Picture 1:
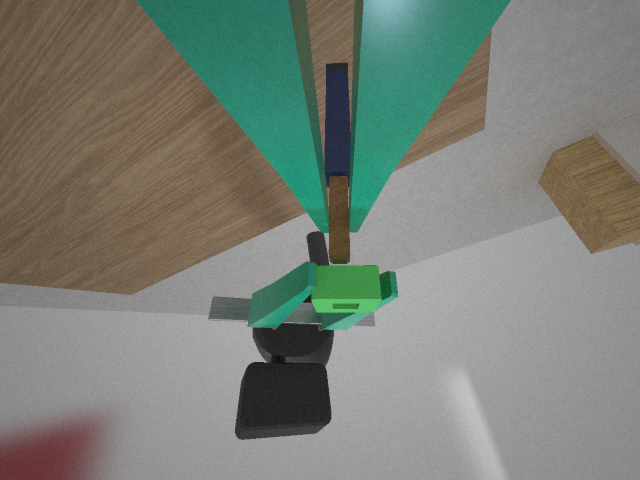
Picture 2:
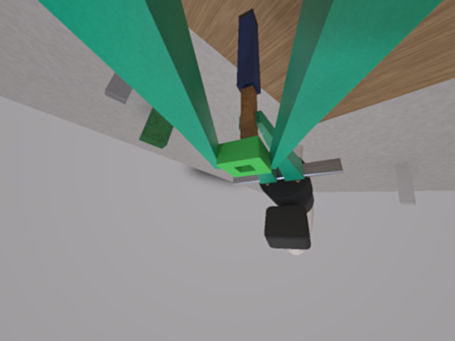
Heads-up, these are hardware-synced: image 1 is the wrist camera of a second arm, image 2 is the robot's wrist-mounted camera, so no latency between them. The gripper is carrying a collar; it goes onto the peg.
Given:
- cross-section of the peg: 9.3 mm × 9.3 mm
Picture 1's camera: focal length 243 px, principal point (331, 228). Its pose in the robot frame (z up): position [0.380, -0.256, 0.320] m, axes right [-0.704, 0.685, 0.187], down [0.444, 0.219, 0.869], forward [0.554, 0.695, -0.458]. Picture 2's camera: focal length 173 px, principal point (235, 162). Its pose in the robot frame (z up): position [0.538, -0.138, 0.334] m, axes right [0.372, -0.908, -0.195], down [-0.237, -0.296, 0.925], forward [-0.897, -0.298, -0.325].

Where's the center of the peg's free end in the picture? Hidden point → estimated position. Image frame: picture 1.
(339, 261)
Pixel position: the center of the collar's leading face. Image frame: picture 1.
(344, 275)
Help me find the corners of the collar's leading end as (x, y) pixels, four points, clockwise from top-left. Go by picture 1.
(312, 265), (378, 264), (371, 284), (317, 284)
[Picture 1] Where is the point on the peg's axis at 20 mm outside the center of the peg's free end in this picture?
(340, 308)
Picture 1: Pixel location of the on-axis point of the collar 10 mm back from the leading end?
(345, 298)
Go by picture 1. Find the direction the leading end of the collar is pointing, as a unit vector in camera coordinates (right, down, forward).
[0.00, -0.87, 0.49]
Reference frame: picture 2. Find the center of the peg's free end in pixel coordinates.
(249, 142)
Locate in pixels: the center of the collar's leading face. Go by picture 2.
(245, 149)
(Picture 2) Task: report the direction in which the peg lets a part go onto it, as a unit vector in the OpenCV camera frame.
[0.03, -0.91, 0.41]
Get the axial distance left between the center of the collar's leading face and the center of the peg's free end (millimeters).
6
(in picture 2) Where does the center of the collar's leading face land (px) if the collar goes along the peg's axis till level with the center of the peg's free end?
(245, 141)
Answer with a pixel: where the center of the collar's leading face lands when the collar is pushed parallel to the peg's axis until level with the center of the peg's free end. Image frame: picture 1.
(344, 263)
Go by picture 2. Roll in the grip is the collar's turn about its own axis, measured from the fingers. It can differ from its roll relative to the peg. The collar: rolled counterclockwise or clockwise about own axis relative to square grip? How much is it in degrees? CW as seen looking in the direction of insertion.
21° counterclockwise
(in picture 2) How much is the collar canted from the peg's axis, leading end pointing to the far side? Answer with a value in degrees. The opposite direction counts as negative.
-2
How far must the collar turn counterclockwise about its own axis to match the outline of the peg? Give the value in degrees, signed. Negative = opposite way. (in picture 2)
+1
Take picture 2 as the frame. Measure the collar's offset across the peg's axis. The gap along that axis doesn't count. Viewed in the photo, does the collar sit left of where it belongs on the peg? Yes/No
Yes
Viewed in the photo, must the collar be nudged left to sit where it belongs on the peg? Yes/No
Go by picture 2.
No
